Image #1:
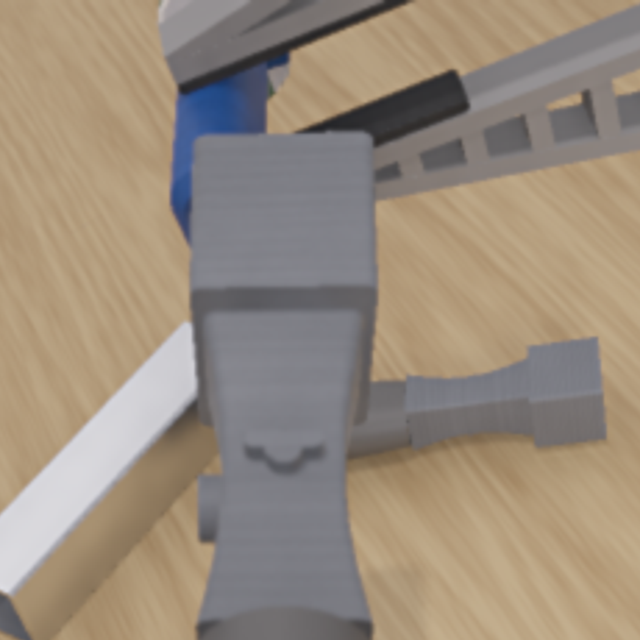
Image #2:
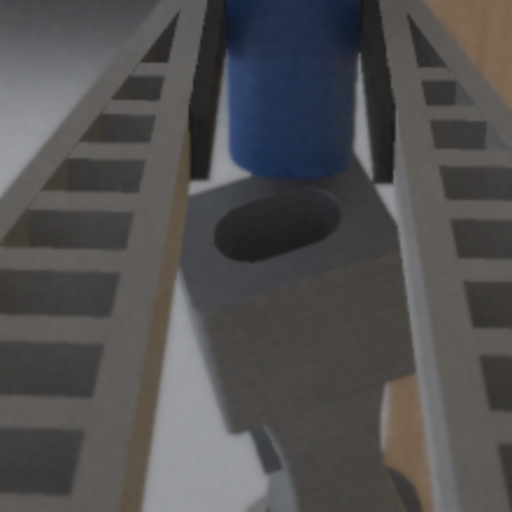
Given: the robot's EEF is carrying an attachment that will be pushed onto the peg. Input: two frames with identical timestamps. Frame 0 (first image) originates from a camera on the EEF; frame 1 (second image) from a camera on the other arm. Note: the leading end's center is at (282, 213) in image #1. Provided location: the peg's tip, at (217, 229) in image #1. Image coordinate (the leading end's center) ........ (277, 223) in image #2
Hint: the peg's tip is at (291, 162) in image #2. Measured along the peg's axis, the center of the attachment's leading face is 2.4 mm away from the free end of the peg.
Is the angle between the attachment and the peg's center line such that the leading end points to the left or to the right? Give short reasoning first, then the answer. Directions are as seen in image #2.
Leading end at (277, 223)
50 mm back along its center line: (329, 466)
If it were straight, that would be at (277, 480)
The difference has a component of 52.2 px to the right
At about 6.73 px/mm, that's 52.2 / 6.73 = 7.8 mm
Its tail end leans asin(7.8 / 50) = 9° that way, so its leading end points to the left
=> left
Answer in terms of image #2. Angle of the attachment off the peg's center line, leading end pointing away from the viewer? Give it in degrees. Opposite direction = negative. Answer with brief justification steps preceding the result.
Leading end at (277, 223)
50 mm back along its center line: (329, 466)
If it were straight, that would be at (277, 480)
The difference has a component of 12.6 px away from the viewer
At about 5.71 px/mm, that's 12.6 / 5.71 = 2.2 mm
Its tail end leans asin(2.2 / 50) = 3° that way, so its leading end points toward the viewer
=> -3
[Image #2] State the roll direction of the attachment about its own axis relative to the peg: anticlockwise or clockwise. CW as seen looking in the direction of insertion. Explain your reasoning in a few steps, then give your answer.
Across its leading end, its midline runs from (174, 257) to (378, 190)
Matched to the peg, that would run from (172, 233) to (386, 213)
So it's rolled about 18° clockwise
=> clockwise
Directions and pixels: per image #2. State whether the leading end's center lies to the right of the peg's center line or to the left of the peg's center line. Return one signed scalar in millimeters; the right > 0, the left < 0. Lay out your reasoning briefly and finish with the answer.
Leading end at (277, 223), peg at (291, 162)
Gap along the axis ≈ 2.4 mm
Pushed straight on, it lands at (277, 209)
Its miss has a component of 13.2 px to the left
Scale that way ≈ 7.63 px/mm
Offset = 13.2 / 7.63 = 1.7 mm
=> -1.7
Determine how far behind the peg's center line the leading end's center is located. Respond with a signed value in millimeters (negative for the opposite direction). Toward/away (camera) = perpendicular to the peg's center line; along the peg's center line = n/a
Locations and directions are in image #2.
-9.4
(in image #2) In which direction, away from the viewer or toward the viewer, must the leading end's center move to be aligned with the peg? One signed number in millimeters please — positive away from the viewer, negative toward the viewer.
9.4
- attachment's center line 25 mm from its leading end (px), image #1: (283, 375)
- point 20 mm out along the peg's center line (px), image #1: (213, 337)
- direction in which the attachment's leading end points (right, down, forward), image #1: [0.02, -0.91, 0.42]
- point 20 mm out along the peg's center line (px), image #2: (290, 273)
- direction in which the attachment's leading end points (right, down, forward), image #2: [-0.18, -0.84, -0.52]
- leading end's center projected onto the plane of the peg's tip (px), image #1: (282, 200)
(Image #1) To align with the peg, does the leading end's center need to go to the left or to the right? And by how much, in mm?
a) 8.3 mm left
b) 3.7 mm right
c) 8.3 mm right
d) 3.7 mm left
a
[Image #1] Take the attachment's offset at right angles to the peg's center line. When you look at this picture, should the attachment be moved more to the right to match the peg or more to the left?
left
